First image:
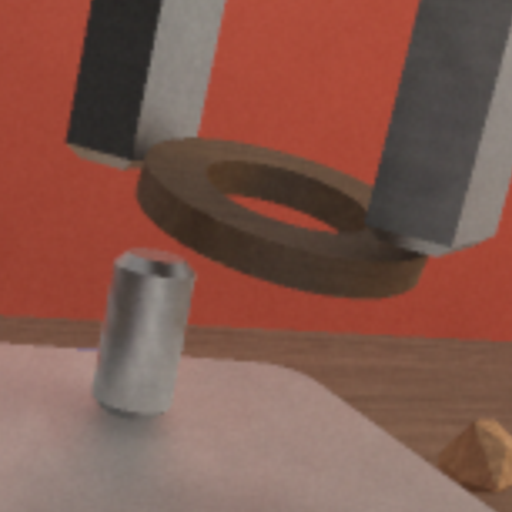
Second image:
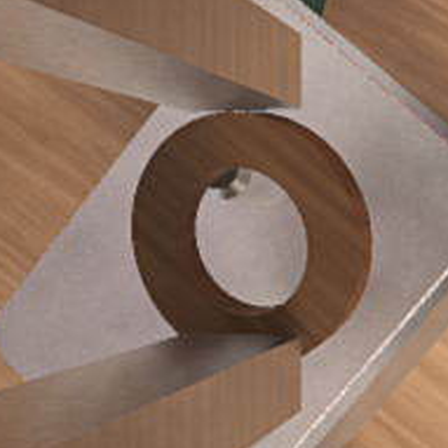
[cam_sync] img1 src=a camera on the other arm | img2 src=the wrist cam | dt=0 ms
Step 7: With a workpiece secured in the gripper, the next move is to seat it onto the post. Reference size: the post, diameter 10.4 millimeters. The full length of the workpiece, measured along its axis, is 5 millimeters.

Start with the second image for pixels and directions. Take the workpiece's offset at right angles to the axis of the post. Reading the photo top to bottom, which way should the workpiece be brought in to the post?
Toward the top
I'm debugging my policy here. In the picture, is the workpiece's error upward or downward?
Downward
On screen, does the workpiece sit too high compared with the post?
No
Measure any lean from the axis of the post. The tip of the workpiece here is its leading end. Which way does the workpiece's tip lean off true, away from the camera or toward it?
Toward
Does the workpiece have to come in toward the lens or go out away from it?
out
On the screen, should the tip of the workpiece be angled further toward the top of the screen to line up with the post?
No
